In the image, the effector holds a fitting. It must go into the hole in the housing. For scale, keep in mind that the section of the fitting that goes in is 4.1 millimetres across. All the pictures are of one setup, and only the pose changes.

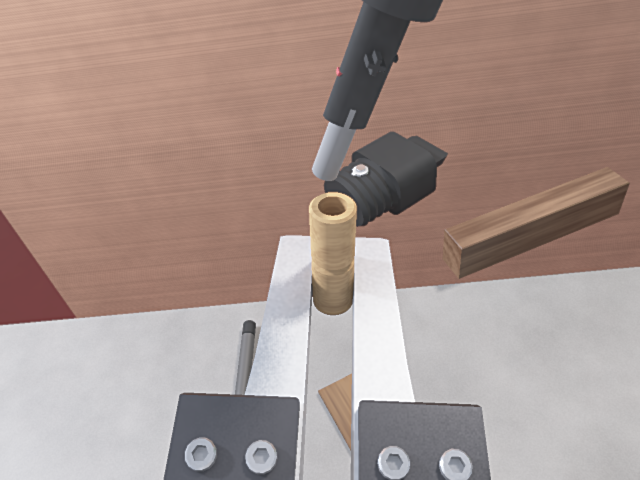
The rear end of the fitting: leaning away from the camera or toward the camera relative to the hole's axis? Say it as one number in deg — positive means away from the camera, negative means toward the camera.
+2

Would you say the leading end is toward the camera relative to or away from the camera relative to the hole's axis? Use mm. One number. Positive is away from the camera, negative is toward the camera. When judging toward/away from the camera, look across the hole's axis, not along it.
+3.7

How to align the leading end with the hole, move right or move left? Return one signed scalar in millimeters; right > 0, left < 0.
+1.3
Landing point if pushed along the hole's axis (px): (324, 190)
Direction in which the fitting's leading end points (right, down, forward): [-0.30, 0.71, 0.64]
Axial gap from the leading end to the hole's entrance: 3.5 mm

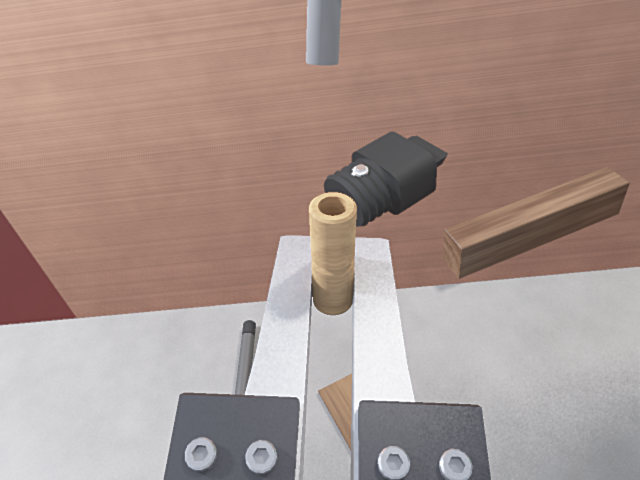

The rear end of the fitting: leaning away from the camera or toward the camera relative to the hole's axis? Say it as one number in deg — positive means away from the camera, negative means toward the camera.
+20

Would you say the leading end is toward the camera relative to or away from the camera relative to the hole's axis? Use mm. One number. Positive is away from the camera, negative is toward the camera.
-0.5

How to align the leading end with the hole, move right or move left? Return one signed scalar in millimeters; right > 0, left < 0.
+1.3
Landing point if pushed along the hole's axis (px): (324, 207)
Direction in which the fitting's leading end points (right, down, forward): [-0.03, 0.92, 0.40]
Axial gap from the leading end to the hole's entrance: 23.8 mm

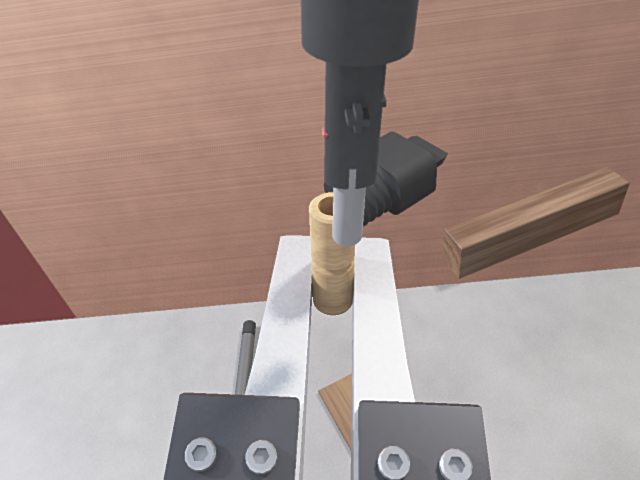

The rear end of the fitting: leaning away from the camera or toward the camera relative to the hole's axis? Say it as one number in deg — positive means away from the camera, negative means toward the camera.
+2

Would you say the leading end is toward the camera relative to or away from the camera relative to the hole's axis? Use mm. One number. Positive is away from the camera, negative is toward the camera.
-10.1

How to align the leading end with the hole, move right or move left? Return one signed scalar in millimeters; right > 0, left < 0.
-2.1
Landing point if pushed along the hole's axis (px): (346, 252)
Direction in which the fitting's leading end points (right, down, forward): [0.00, 0.74, 0.67]
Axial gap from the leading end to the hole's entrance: 3.2 mm
